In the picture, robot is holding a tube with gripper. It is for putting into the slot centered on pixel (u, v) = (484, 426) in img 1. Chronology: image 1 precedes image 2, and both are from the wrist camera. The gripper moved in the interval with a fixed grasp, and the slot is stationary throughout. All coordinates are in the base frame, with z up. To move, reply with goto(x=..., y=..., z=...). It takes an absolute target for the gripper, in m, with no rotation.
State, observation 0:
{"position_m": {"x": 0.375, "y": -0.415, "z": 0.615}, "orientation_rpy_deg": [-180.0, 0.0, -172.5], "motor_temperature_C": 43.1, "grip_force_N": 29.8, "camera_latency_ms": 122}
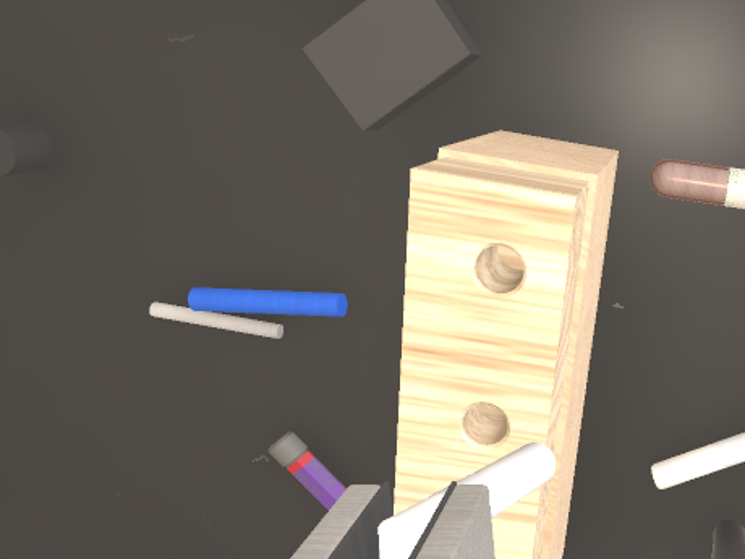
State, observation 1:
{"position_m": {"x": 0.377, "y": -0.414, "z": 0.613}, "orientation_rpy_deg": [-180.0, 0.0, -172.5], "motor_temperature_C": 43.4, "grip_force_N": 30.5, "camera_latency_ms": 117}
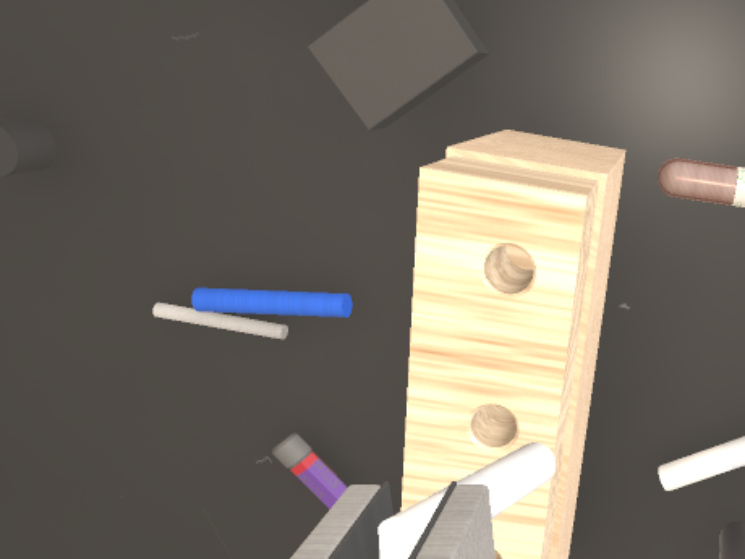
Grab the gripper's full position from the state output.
{"x": 0.377, "y": -0.414, "z": 0.613}
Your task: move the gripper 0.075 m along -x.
goto(x=0.302, y=-0.414, z=0.613)
